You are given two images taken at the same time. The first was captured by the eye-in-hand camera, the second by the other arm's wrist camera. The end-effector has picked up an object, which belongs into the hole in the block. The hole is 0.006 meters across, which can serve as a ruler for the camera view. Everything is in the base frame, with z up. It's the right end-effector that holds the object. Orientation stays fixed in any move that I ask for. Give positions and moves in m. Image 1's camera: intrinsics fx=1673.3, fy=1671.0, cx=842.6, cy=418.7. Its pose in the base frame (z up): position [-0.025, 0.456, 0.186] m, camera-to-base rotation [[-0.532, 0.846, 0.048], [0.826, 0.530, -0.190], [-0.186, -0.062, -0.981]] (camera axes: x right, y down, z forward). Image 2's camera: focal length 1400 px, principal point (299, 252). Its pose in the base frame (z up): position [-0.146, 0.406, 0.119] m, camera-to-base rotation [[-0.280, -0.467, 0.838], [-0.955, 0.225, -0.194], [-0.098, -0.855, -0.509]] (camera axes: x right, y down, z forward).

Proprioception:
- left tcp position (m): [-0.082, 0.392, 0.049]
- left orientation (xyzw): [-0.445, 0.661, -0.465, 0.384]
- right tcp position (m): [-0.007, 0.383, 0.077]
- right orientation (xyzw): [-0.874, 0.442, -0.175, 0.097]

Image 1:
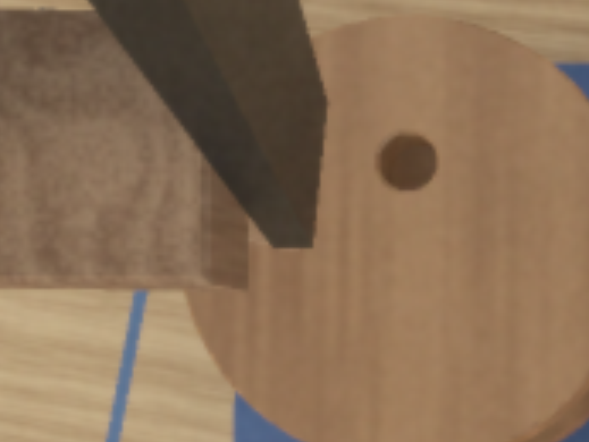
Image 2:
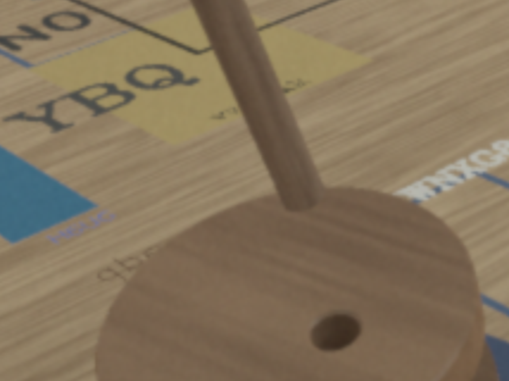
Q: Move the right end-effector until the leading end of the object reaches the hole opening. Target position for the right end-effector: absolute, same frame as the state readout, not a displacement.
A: [-0.017, 0.384, 0.065]
